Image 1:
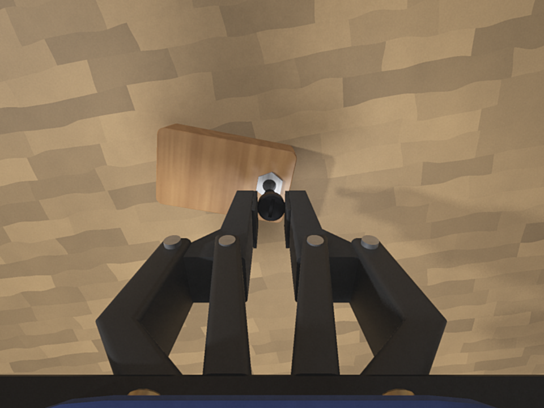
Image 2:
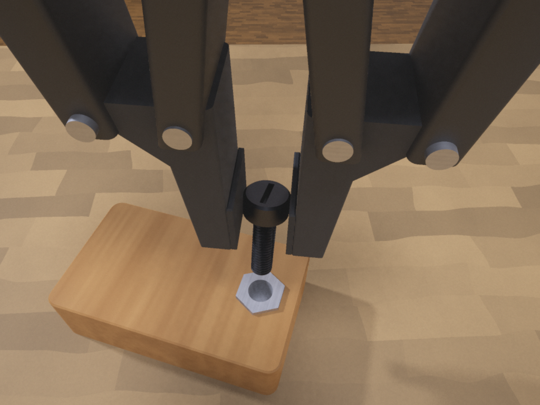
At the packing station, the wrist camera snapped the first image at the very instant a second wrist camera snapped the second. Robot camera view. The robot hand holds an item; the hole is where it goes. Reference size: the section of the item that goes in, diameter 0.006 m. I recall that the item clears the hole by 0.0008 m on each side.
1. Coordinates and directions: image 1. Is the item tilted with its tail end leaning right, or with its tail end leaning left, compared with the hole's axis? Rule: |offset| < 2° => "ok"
ok
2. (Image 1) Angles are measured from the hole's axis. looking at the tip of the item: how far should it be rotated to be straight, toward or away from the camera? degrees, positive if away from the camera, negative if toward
-9°
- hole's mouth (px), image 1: (269, 185)
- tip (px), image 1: (269, 194)
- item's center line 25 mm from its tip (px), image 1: (271, 207)
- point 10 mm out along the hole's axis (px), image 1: (269, 192)
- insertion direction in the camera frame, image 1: [-0.01, -0.40, 0.92]
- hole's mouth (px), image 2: (260, 290)
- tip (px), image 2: (261, 267)
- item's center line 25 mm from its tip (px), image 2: (266, 199)
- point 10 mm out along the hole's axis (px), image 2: (260, 273)
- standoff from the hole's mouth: 13.2 mm
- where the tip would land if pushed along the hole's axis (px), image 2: (260, 290)
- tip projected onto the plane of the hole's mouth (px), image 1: (269, 185)
